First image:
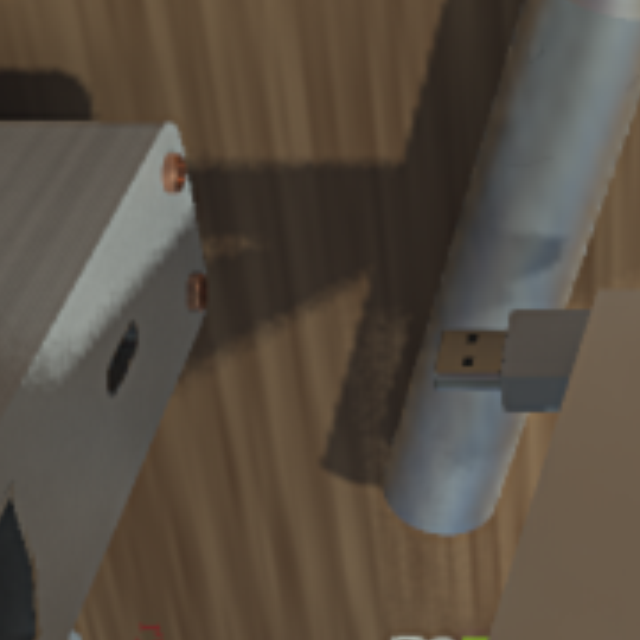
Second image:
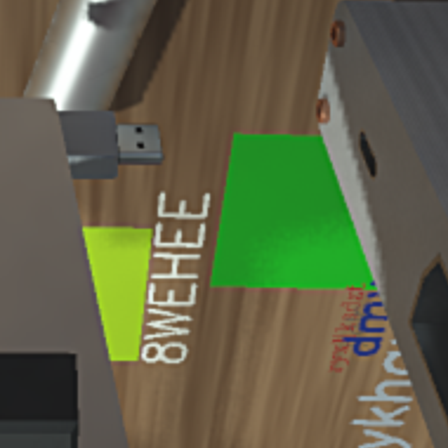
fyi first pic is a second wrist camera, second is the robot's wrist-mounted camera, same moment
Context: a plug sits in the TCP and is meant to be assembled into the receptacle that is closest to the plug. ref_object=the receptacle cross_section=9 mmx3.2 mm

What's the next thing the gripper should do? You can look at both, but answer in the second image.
Move the plug 1.1 mm down in the image. Then guide it straight in.
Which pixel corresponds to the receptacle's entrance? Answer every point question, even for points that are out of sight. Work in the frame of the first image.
(122, 358)
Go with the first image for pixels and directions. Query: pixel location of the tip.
(438, 359)
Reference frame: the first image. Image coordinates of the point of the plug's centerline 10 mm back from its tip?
(535, 359)
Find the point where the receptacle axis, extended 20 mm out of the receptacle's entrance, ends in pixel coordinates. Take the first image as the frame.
(318, 359)
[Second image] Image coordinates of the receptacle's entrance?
(367, 154)
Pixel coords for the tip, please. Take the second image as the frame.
(160, 144)
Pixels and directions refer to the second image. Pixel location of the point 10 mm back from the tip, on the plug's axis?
(96, 144)
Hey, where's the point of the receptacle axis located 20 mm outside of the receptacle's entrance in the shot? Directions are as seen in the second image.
(239, 152)
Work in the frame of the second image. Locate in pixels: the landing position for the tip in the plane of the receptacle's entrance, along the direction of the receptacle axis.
(367, 146)
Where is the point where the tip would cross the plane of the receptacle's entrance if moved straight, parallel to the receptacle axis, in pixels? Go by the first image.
(126, 358)
